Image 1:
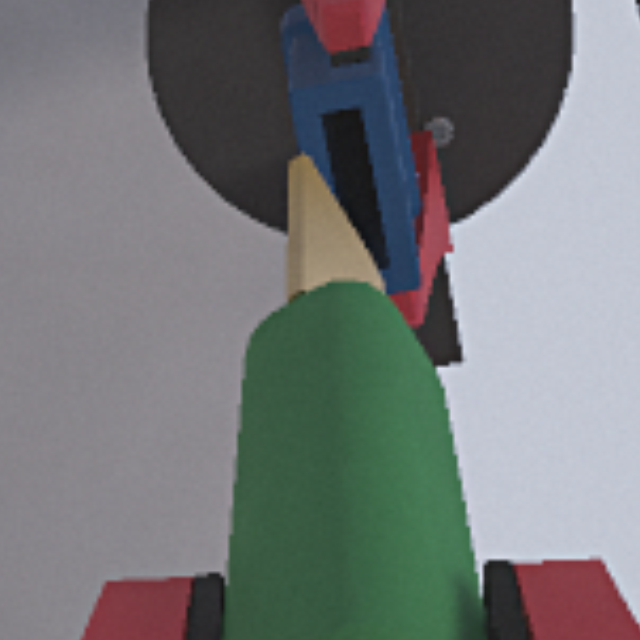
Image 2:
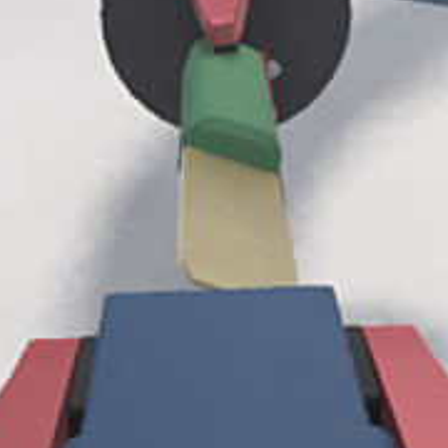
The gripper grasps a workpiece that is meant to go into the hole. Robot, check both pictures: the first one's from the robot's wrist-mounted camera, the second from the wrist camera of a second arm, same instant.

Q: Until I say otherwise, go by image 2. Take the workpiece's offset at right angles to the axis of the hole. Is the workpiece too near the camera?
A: No

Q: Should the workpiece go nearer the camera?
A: Yes

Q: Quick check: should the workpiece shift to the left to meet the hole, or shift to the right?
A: It should shift to the left.

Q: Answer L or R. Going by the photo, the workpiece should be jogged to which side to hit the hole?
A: L

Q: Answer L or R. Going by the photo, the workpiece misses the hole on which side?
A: R
